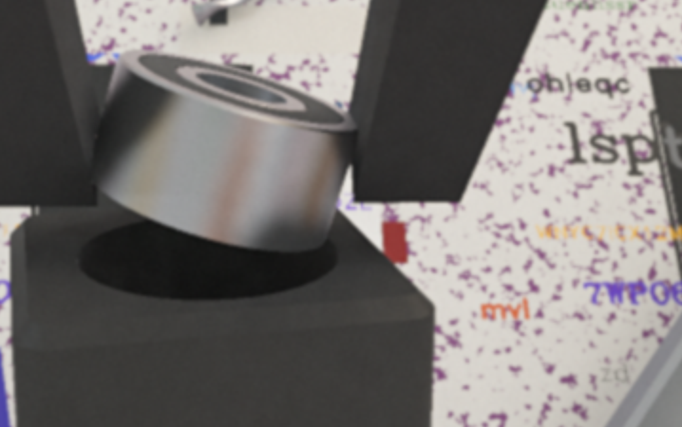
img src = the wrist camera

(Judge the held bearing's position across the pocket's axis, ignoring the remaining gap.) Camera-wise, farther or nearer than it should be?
Farther
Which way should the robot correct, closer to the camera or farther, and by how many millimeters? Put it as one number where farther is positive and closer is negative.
-5.2 mm
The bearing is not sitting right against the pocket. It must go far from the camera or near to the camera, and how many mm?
Near to the camera, by 5.2 mm.
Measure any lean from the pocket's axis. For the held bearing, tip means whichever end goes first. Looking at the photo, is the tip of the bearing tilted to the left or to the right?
To the left.
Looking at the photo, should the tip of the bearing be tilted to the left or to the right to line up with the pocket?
To the right.
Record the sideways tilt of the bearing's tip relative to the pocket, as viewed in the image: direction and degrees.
Left, 17°
